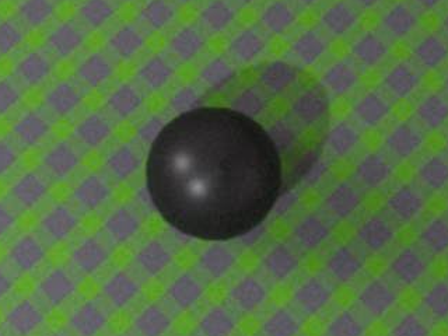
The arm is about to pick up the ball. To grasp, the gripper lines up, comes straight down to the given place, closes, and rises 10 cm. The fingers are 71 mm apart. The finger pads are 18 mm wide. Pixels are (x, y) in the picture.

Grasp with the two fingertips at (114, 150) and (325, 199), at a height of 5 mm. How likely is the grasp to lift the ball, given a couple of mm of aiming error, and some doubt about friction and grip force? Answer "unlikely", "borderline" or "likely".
likely
